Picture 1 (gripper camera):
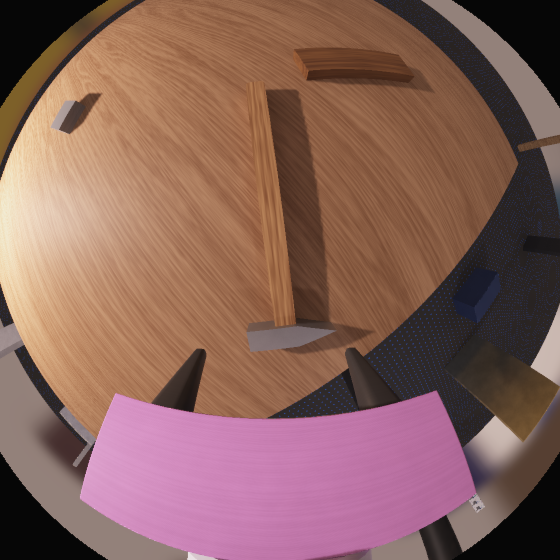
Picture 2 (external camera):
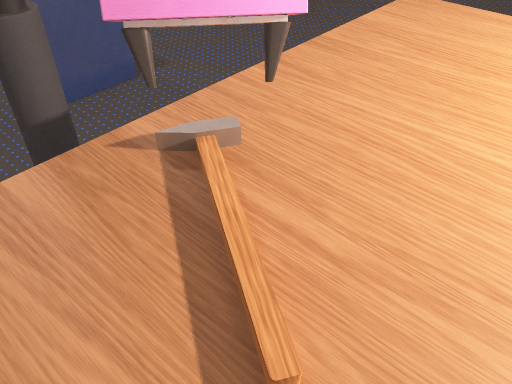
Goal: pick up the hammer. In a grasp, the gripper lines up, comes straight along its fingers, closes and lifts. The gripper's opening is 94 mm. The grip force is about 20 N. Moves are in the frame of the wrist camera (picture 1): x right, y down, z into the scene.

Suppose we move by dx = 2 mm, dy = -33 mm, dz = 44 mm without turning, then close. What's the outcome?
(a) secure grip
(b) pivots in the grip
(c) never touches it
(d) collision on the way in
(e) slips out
c
